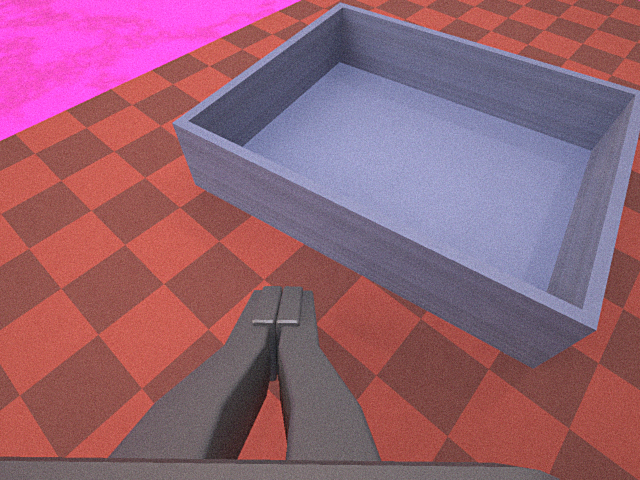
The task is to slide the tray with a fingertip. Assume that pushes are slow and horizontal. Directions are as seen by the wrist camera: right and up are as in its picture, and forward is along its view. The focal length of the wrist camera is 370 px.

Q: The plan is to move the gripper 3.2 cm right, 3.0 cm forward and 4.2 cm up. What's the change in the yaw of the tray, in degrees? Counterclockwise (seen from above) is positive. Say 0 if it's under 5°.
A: 0
